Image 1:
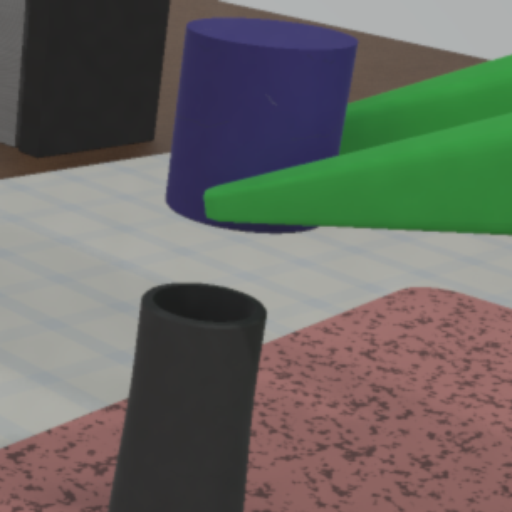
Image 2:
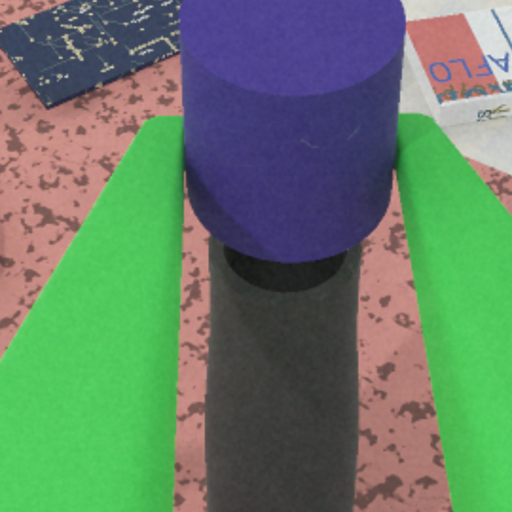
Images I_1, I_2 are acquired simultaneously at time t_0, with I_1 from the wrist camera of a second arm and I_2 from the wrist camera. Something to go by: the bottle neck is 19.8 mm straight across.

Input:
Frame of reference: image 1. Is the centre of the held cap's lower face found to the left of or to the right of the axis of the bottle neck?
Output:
right
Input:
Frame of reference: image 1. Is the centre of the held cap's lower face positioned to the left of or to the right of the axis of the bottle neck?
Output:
right
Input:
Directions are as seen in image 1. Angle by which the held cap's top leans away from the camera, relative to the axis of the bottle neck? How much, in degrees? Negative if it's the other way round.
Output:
0
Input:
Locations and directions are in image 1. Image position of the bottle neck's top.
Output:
(204, 303)
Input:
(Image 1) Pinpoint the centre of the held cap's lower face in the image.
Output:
(245, 209)
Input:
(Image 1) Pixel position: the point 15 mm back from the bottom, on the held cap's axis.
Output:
(260, 111)
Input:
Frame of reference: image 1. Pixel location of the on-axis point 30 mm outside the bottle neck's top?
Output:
(230, 113)
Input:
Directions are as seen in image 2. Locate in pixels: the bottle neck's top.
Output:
(284, 241)
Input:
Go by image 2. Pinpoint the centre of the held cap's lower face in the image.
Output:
(288, 182)
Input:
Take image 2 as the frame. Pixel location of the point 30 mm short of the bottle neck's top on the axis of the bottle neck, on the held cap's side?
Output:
(287, 71)
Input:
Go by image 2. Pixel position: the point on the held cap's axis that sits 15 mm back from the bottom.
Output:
(290, 92)
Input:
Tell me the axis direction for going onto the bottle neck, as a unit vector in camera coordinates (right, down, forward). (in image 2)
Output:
[0.01, 0.78, 0.62]
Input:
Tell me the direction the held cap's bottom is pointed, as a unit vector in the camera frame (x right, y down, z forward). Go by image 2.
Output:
[0.01, 0.78, 0.62]
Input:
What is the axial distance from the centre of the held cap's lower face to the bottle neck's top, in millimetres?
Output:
15.8
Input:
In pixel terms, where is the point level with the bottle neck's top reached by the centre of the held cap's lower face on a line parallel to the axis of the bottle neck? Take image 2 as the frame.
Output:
(287, 267)
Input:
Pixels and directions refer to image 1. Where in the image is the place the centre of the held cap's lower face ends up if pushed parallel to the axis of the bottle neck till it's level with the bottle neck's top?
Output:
(231, 306)
